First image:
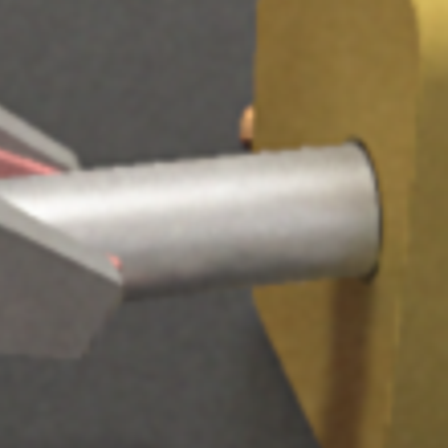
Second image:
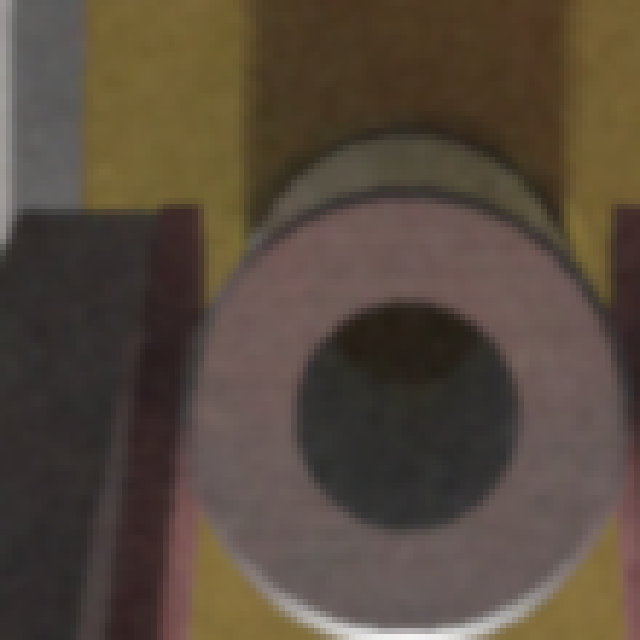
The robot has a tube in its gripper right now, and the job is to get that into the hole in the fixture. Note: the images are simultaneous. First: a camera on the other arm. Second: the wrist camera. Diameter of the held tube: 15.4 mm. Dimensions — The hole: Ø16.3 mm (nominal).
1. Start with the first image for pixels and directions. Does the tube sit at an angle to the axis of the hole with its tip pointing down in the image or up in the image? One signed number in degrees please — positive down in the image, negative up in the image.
0
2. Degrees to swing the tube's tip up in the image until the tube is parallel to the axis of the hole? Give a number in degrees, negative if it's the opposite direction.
0
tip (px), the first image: (358, 210)
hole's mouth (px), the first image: (359, 209)
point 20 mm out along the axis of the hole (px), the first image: (194, 227)
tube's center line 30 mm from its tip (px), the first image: (109, 236)
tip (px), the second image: (407, 301)
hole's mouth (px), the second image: (410, 299)
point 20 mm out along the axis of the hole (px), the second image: (410, 337)
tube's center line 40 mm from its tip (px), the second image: (407, 390)
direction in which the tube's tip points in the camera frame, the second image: [0.00, 0.13, 0.99]
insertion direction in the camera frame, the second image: [0.00, 0.13, 0.99]
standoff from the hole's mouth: 0.2 mm
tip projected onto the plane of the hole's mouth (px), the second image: (407, 301)
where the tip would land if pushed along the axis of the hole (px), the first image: (359, 210)
